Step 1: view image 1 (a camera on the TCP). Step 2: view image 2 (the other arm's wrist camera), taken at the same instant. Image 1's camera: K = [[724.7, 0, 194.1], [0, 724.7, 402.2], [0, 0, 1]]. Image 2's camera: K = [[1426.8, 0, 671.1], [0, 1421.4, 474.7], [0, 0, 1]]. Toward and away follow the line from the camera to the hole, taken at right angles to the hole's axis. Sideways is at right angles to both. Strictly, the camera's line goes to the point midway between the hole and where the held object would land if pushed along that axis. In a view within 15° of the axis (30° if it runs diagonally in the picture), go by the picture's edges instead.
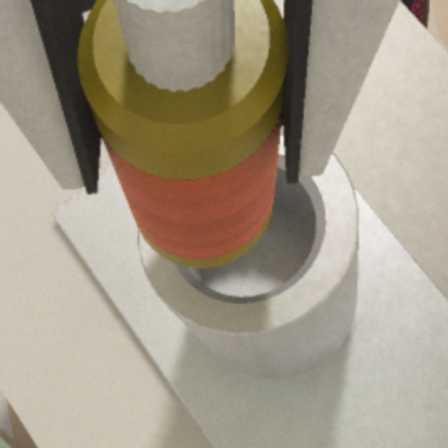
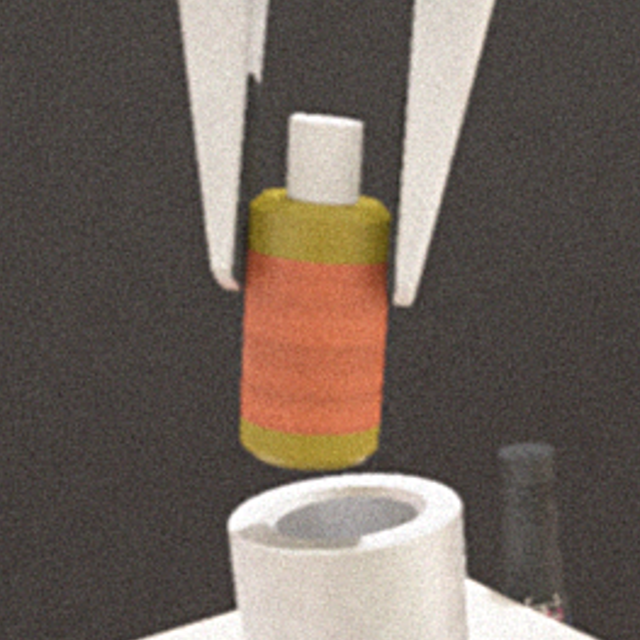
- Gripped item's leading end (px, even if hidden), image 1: (203, 205)
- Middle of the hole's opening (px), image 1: (244, 225)
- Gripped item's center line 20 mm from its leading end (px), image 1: (194, 145)
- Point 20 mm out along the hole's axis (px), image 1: (224, 176)
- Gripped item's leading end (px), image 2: (309, 452)
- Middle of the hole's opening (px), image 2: (346, 510)
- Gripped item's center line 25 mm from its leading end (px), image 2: (317, 305)
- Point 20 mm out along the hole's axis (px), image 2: (335, 396)
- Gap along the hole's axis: 10.6 mm
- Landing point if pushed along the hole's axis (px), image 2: (315, 512)
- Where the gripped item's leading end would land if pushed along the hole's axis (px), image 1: (215, 228)

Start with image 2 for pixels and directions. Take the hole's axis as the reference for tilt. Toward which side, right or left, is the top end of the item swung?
right

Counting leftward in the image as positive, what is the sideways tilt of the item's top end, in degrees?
-8.4°

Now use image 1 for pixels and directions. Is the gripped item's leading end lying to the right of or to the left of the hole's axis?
Left
